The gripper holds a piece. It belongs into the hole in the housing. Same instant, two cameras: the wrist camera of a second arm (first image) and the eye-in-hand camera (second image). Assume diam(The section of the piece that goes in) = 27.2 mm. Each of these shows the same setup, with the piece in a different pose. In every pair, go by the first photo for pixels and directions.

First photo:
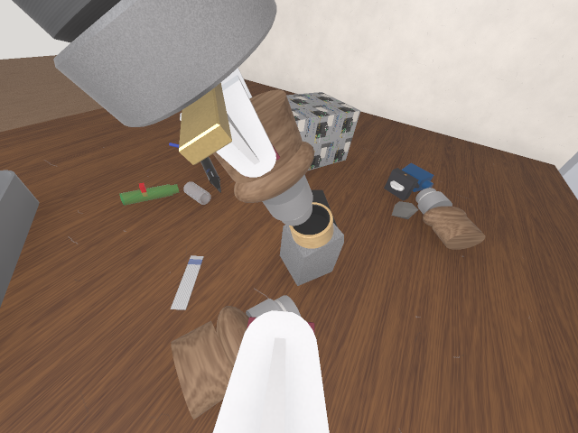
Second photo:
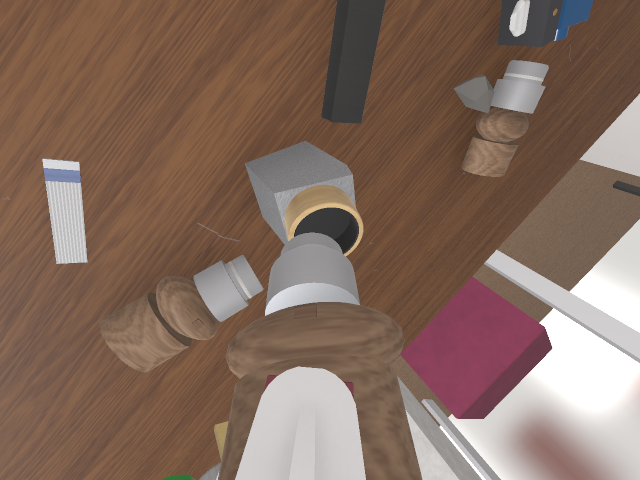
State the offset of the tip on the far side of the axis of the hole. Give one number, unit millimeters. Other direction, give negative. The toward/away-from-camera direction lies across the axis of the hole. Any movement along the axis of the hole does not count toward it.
-1
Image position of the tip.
(296, 211)
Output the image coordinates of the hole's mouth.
(310, 218)
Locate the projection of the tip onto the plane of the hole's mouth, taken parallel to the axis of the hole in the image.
(298, 222)

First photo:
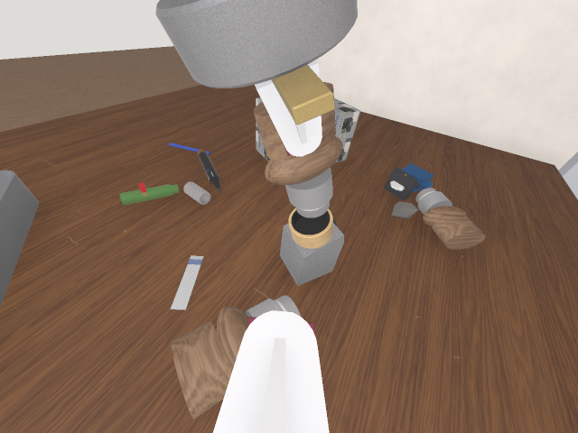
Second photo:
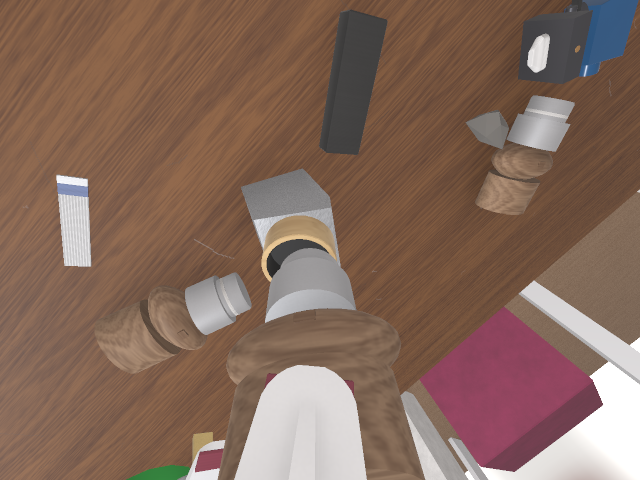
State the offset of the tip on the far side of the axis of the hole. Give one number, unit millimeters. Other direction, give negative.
5
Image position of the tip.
(312, 206)
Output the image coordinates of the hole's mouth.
(310, 218)
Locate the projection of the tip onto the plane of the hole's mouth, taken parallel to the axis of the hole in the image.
(313, 213)
